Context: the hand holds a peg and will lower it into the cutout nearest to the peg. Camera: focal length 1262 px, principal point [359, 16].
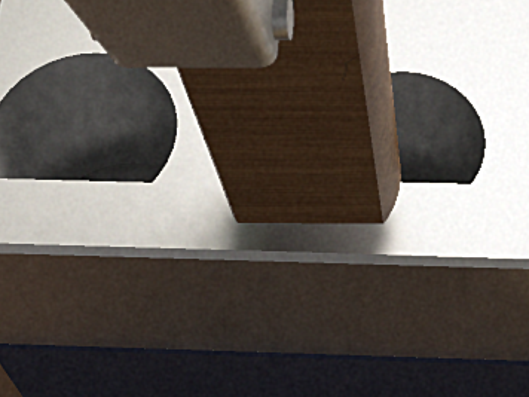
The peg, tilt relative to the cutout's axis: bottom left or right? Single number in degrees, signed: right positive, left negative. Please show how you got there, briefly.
Bottom at [313, 176]
30 mm back along its center line: [293, 92]
If it were straight, that would be at [303, 84]
The difference has a component of 10.4 px left
At about 6.41 px/mm, that's 10.4 / 6.41 = 1.6 mm
Its upper end leans asin(1.6 / 30) = 3° that way, so its bottom points right
Final answer: +3
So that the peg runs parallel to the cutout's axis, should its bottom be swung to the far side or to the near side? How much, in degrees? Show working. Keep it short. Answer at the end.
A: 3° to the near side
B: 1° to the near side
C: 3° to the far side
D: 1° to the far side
Bottom at [313, 176]
30 mm back along its center line: [293, 92]
If it were straight, that would be at [303, 84]
The difference has a component of 7.6 px to the near side
At about 5.41 px/mm, that's 7.6 / 5.41 = 1.4 mm
Its upper end leans asin(1.4 / 30) = 3° that way, so its bottom points to the far side
Final answer: A
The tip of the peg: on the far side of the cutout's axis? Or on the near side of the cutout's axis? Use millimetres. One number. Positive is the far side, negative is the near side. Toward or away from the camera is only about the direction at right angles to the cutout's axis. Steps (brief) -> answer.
Bottom at [313, 176], cutout at [403, 140]
Gap along the axis ≈ 10.9 mm
Pushed straight in, it lands at [316, 205]
Its miss has a component of 61.6 px to the near side
Scale that way ≈ 4.76 px/mm
Offset = 61.6 / 4.76 = 12.9 mm
Final answer: -12.9
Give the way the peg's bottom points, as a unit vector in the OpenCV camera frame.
[0.07, 0.54, 0.84]
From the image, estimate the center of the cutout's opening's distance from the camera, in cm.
23.9 cm
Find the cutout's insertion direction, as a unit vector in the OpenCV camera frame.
[0.02, 0.59, 0.81]
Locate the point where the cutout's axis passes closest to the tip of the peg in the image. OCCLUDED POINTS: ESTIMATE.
[403, 109]
